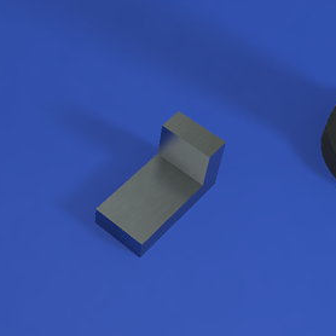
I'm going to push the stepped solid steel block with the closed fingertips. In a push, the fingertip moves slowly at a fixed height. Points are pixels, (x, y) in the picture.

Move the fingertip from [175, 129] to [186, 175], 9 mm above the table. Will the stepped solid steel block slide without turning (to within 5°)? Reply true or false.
false

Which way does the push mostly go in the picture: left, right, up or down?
down
